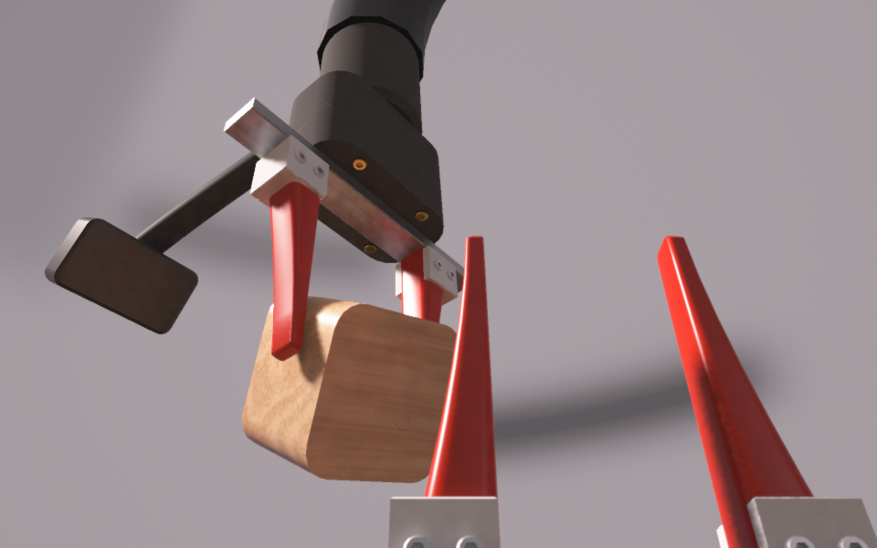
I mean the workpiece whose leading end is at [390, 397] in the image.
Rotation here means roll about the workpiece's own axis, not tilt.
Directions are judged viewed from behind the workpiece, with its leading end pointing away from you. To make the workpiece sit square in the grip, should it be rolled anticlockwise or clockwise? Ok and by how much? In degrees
15° anticlockwise
